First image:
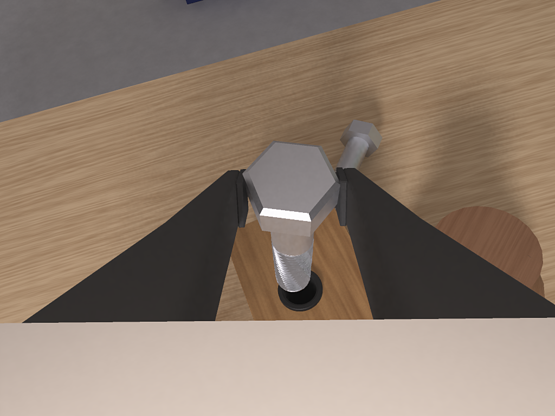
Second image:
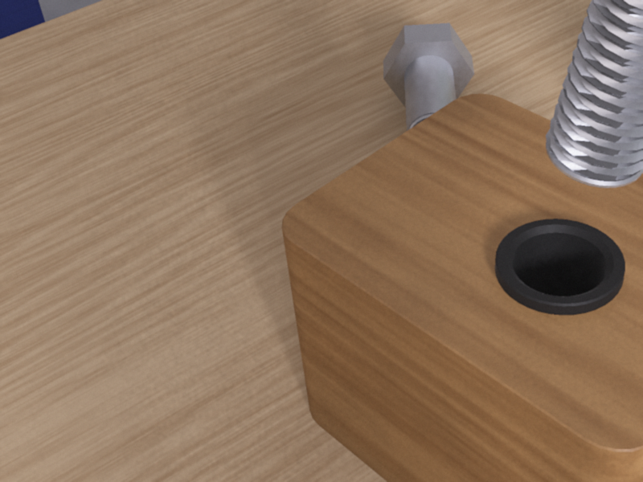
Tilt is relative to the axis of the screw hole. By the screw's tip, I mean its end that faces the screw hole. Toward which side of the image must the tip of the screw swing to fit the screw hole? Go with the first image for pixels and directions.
Right
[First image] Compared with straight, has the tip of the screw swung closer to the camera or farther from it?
farther
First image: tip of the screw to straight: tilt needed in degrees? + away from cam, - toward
-9°
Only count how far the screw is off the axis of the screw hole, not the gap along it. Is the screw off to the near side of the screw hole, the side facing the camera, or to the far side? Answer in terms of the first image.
near
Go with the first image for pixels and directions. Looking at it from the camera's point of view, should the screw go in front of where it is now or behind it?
behind
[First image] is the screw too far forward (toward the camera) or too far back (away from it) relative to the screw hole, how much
too far forward, 7.3 mm
